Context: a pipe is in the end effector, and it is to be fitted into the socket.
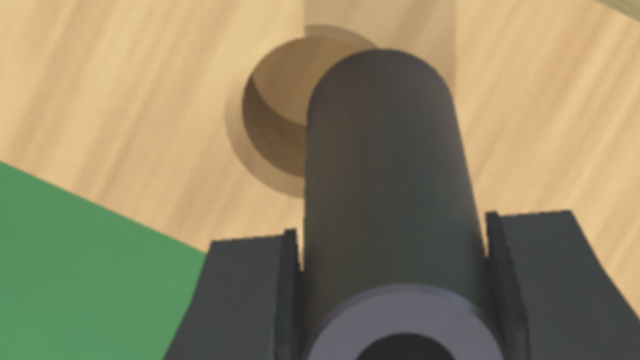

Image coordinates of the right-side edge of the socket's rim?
[392, 111]

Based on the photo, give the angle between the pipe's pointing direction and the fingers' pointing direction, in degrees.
4

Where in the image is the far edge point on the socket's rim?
[318, 184]

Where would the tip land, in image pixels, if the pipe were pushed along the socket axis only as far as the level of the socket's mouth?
[380, 114]

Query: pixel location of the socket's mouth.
[316, 113]

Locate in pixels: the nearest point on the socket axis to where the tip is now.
[316, 117]

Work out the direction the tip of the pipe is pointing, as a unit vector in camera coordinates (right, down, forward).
[-0.03, -0.34, 0.94]

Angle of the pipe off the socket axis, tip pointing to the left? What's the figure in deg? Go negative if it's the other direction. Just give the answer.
0

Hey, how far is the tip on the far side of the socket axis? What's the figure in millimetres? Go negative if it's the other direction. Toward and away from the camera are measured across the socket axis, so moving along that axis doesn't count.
0

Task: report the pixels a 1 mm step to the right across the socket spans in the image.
8.2

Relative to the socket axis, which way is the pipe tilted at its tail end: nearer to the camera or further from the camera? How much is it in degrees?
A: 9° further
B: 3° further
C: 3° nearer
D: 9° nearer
B

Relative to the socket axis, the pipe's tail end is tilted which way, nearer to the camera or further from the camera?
Further

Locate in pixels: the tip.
[381, 118]

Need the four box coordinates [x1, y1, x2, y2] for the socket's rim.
[240, 40, 392, 184]

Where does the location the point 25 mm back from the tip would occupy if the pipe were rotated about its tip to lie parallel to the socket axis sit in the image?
[387, 191]

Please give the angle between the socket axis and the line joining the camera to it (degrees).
18

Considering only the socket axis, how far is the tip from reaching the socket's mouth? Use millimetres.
2 mm
